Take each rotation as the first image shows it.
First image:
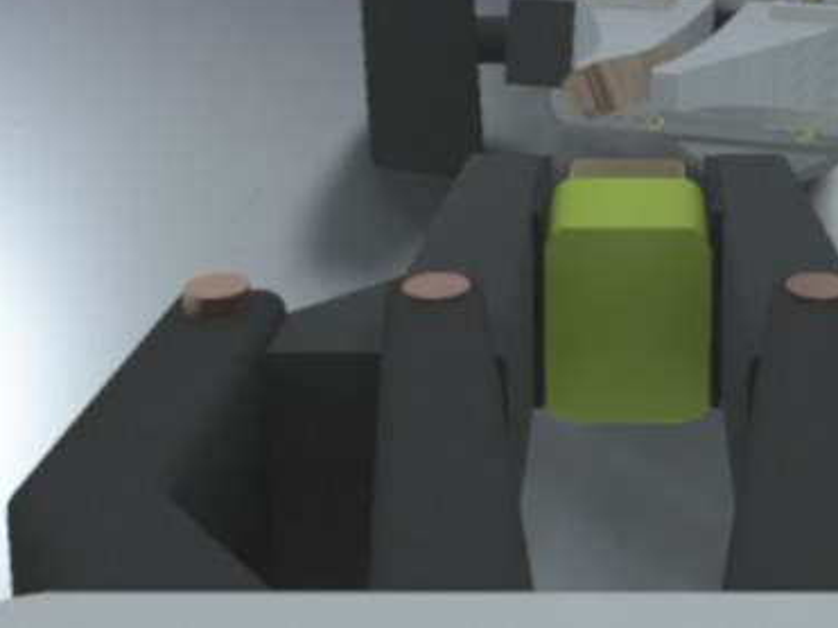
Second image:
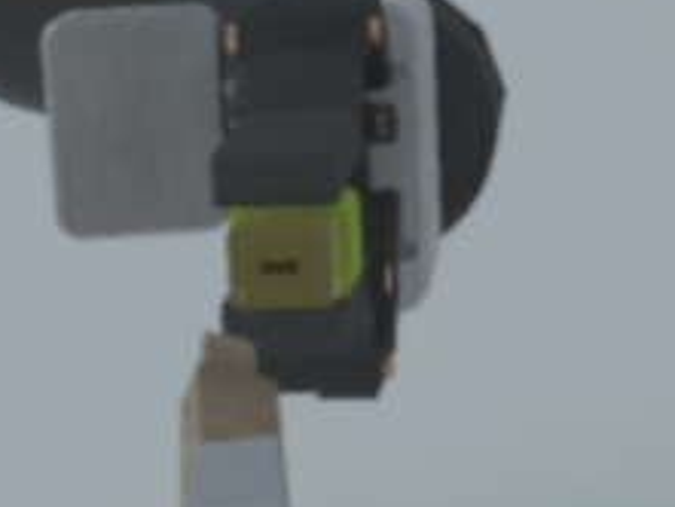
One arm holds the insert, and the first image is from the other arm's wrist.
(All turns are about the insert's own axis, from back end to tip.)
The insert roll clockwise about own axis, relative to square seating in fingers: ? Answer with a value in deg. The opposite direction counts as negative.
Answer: -26
